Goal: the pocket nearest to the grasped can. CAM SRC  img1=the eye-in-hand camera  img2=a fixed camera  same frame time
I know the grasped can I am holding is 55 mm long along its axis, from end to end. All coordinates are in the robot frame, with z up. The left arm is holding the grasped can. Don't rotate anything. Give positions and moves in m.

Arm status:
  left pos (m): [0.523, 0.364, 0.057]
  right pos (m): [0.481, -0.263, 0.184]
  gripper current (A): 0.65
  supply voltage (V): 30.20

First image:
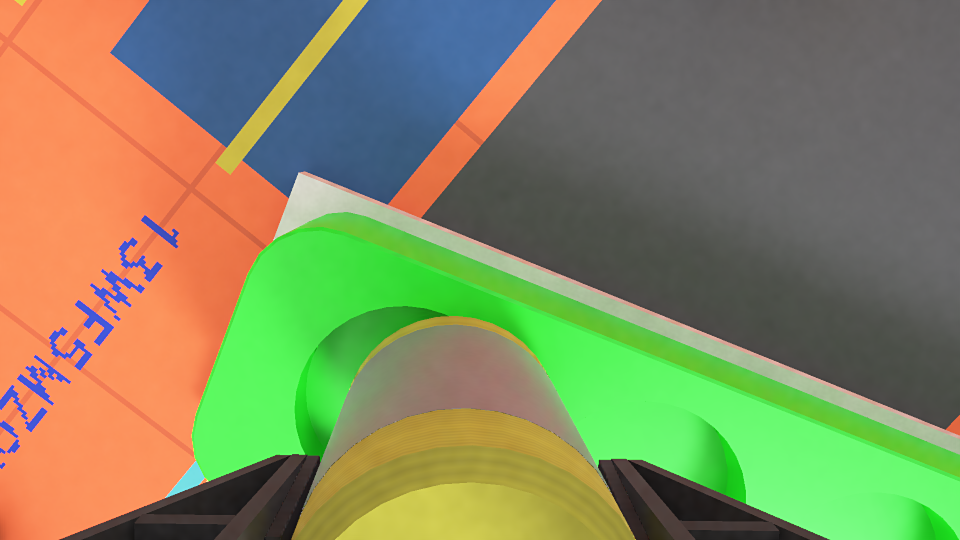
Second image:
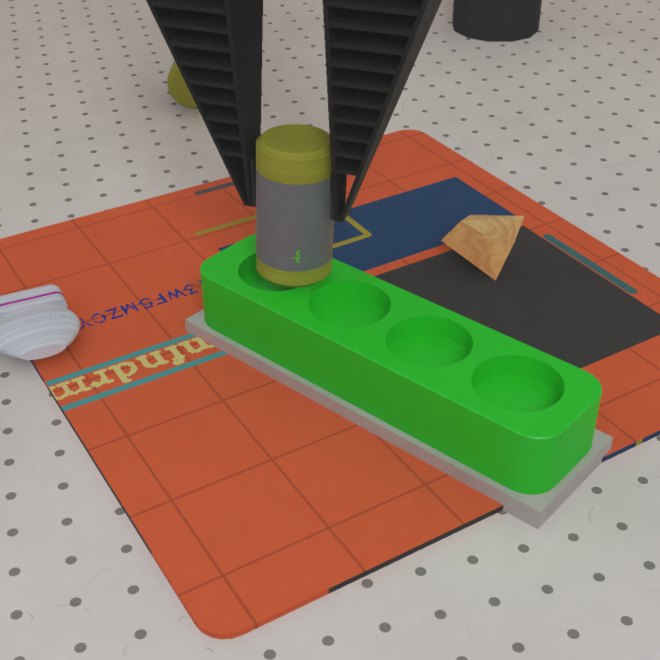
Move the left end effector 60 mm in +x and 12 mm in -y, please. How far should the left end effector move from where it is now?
[0.060, -0.012, 0.000]
